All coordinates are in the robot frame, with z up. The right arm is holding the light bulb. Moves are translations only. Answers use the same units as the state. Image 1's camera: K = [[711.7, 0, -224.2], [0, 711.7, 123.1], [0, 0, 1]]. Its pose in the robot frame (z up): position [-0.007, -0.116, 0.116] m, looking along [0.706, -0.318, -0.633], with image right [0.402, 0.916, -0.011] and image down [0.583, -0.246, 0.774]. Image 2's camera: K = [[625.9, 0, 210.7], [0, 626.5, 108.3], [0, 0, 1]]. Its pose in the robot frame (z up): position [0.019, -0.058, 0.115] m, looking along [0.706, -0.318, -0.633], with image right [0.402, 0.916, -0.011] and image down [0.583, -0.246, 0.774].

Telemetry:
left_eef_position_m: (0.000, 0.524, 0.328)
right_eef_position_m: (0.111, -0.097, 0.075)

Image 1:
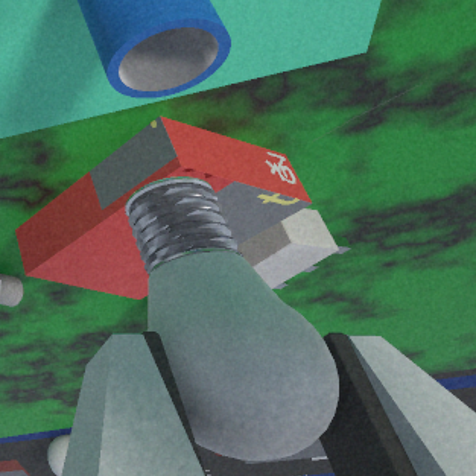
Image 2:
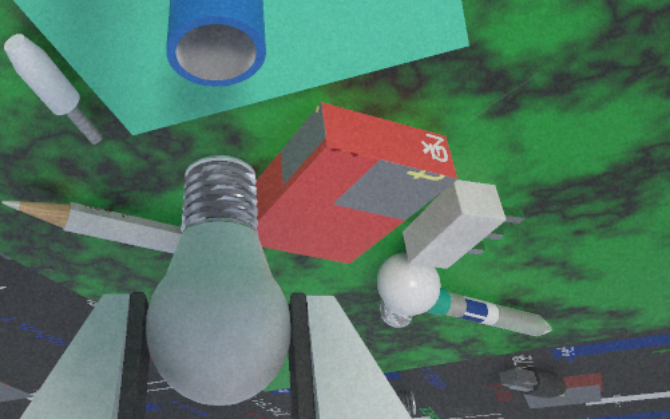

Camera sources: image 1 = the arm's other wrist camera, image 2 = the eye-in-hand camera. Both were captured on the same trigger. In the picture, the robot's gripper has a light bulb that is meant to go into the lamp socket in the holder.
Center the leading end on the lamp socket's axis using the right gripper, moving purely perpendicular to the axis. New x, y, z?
(0.096, -0.092, 0.075)
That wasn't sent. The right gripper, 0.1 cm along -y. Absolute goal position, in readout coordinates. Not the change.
(0.111, -0.098, 0.075)
